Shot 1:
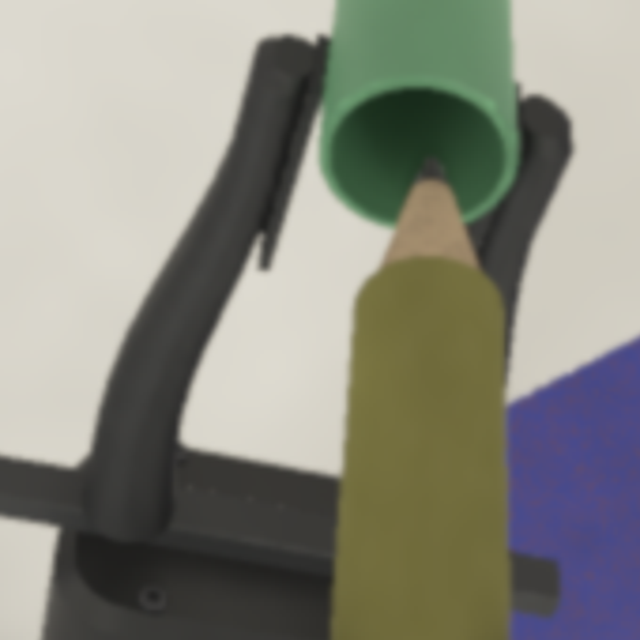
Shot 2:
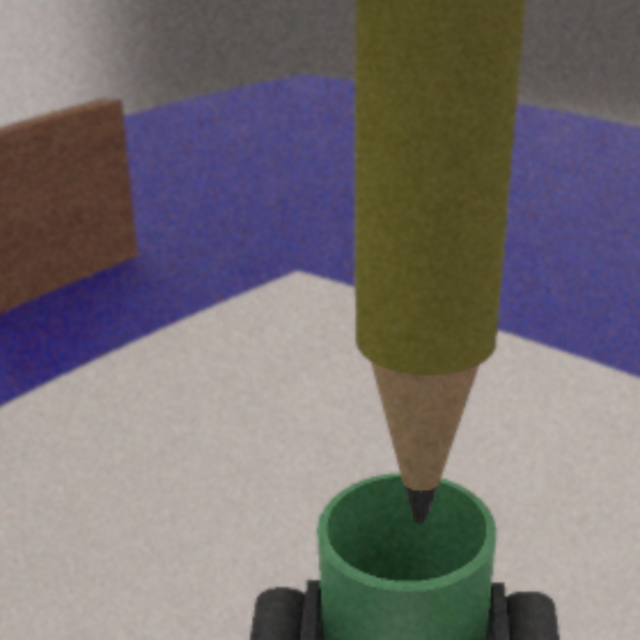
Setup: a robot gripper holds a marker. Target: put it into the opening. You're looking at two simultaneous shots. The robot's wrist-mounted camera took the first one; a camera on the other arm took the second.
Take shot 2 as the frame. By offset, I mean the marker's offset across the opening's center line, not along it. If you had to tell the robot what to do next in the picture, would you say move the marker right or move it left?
I'd say move it left.

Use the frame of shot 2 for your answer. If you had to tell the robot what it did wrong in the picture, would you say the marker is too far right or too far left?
I'd say it's too far right.
